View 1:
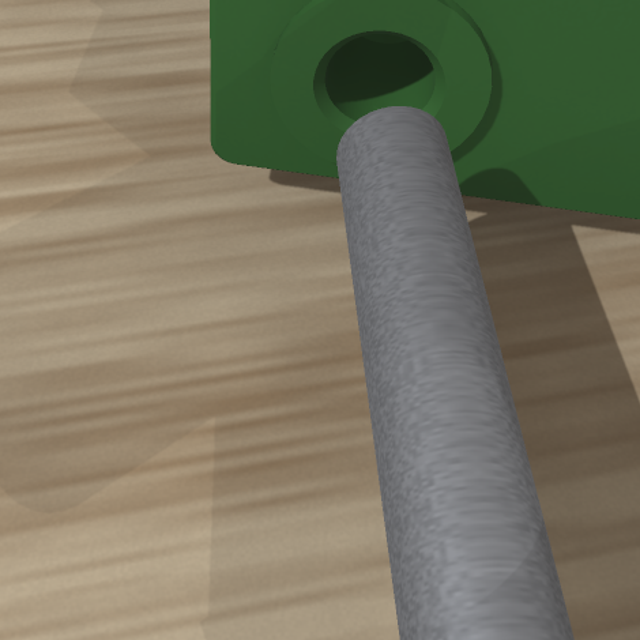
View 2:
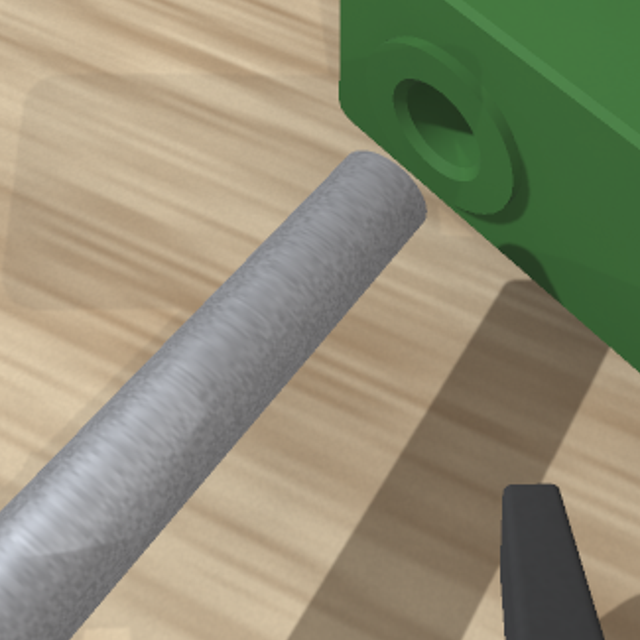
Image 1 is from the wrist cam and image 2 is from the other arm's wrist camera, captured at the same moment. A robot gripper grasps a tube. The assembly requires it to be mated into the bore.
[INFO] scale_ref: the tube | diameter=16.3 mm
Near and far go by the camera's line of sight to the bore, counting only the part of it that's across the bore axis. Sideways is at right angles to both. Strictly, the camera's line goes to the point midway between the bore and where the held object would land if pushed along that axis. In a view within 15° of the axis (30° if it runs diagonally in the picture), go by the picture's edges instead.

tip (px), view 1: [391, 152]
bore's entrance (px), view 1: [378, 88]
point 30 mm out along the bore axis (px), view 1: [361, 226]
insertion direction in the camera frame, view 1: [0.16, -0.81, 0.56]
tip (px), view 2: [384, 190]
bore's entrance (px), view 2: [435, 131]
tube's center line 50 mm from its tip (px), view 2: [165, 431]
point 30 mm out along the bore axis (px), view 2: [301, 235]
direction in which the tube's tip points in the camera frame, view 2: [0.55, -0.60, 0.57]
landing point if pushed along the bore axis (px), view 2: [448, 139]
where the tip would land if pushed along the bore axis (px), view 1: [398, 87]
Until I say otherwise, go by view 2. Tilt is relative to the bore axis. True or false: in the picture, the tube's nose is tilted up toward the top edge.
True
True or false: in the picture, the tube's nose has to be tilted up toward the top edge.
False
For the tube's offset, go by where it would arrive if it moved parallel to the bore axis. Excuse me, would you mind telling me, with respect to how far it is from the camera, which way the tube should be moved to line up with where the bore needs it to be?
Farther from the camera
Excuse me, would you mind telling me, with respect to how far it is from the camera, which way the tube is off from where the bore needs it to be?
Too near the camera
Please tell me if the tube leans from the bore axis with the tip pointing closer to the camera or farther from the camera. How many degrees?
farther, 8 deg
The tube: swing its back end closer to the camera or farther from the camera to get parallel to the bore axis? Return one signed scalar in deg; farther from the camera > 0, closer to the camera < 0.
8
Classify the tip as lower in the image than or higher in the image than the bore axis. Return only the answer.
lower
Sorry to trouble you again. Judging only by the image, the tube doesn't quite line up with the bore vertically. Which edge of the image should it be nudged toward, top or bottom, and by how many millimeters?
Top, 2.5 mm
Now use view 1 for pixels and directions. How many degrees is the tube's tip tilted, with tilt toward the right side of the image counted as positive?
-11°
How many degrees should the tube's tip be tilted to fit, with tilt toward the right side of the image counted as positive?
11°
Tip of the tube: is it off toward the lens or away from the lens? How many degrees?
Away from the lens, 3°
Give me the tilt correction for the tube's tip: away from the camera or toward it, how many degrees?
Toward the camera, 3°
